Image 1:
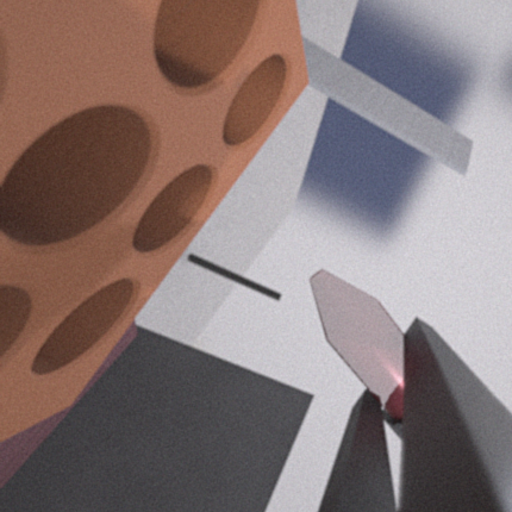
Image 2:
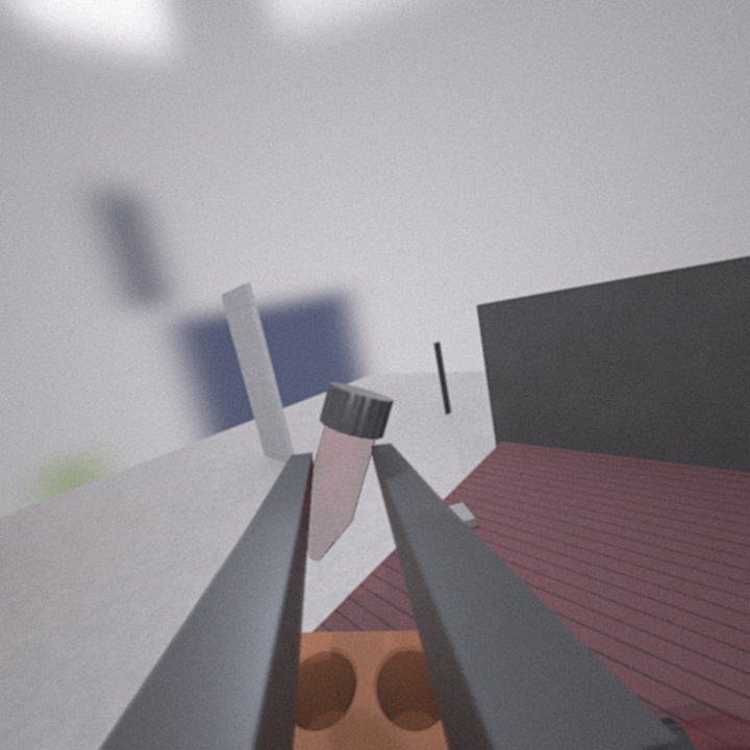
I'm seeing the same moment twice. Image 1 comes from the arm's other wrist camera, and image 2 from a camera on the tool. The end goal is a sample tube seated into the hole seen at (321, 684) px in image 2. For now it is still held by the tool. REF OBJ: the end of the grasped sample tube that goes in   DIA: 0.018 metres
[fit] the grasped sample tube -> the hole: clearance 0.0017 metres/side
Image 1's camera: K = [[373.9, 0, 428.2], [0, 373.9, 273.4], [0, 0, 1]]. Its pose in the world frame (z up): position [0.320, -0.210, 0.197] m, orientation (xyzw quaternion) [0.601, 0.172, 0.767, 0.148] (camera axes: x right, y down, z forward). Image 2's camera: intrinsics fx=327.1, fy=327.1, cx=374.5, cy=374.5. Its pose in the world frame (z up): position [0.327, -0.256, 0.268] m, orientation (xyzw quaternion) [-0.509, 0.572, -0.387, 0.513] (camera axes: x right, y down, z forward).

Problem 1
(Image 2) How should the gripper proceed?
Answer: Swing the sample tube's back end 21° to the left, pivoting on its tip. Shift the sample tube 3.0 mm to the left and 18.9 mm nearer to the camera. Then guide it straight in.
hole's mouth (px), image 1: (179, 211)
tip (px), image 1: (316, 274)
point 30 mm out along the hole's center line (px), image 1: (309, 291)
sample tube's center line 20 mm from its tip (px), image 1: (360, 329)
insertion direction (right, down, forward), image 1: [-0.81, -0.55, -0.21]
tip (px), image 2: (315, 556)
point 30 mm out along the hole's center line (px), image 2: (310, 599)
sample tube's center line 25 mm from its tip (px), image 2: (334, 487)
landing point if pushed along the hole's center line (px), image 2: (323, 626)
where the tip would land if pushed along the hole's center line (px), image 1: (217, 211)
